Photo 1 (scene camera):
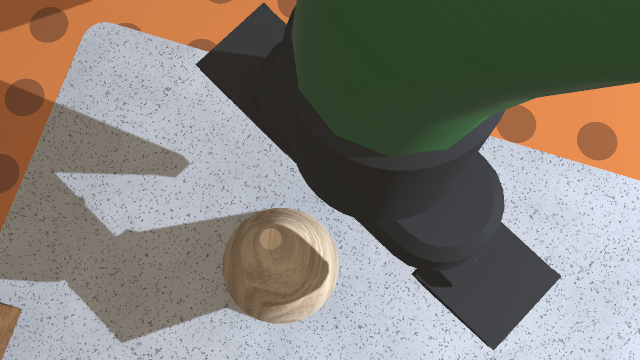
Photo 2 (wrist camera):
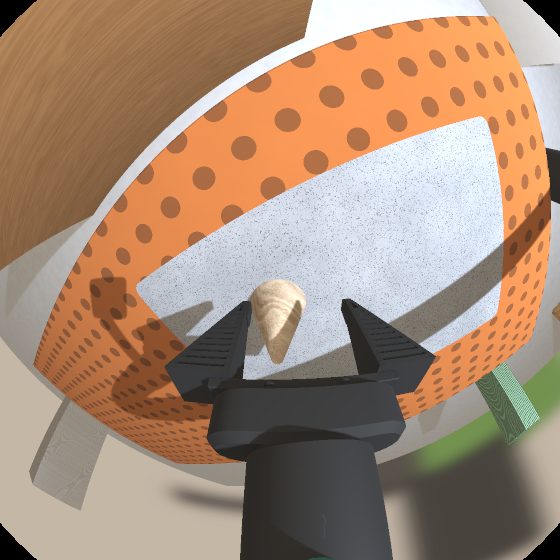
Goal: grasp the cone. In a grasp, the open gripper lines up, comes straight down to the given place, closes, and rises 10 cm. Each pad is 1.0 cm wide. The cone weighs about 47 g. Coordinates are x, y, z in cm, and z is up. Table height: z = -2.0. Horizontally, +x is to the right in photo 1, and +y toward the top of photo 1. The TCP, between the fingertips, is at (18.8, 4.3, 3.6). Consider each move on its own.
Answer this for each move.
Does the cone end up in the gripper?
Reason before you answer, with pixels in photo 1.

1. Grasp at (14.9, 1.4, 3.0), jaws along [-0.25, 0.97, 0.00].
Open fingertips: (253, 203) and (290, 356)
Their height above the table: 5.0 cm
Way in: clear.
The fingers overlap it by 2.6 cm from their tips.
Width at the pads: 2.5 cm
Once gripped, the pads press on it about 20° from head-on.
Weight: about 47 g
Center of mass: (278, 258), 0.4 cm horizontally from the middle of where it's gripped
The pads can hold that.
Answer: Yes.

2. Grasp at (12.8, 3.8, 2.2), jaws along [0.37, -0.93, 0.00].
Open fingertips: (200, 158) and (252, 297)
Their height above the table: 4.2 cm
Way in: clear.
The fingers overlap it by 1.1 cm from their tips.
They only catch its edge, so the first finger pushes it aside.
Answer: No.

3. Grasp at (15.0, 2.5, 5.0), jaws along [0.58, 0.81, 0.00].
Open fingertips: (218, 314) and (317, 181)
Their height above the table: 7.0 cm
Way in: clear.
The fingers overlap it by 0.7 cm from their tips.
Width at the pads: 1.2 cm
Once gripped, the pads press on it about 20° from head-on.
Weight: about 47 g
Center of mass: (278, 258), 0.0 cm horizontally from the middle of where it's gripped
The pads can hold that.
Answer: Yes.
